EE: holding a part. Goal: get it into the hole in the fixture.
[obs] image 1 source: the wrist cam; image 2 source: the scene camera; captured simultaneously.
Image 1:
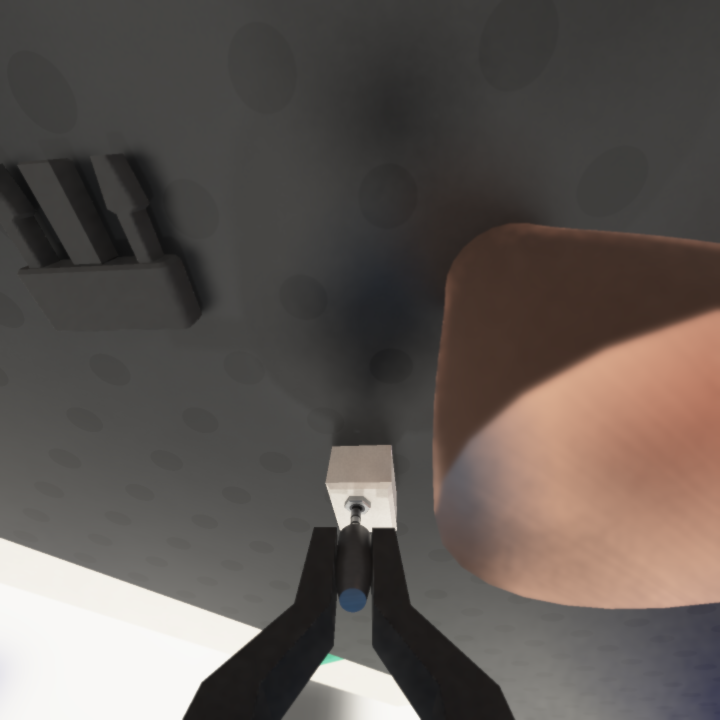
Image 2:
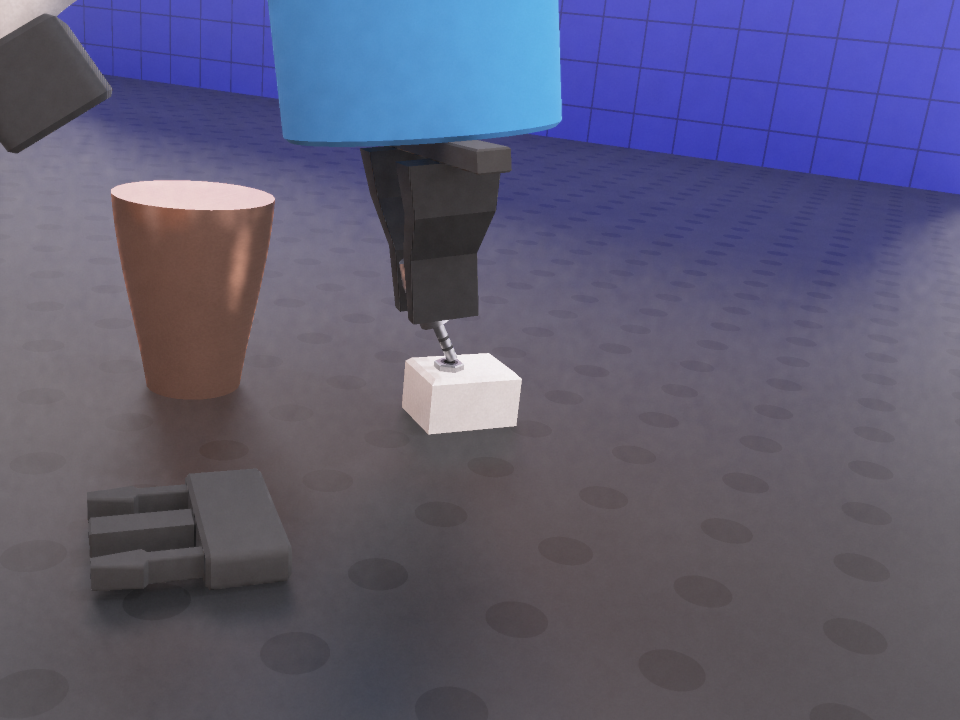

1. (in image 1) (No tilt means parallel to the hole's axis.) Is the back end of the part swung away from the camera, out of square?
No
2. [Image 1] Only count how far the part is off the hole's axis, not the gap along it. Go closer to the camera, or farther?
Closer.
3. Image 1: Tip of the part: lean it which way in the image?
Right
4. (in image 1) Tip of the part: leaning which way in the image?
Left
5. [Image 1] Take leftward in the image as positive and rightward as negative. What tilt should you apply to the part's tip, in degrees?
-2°
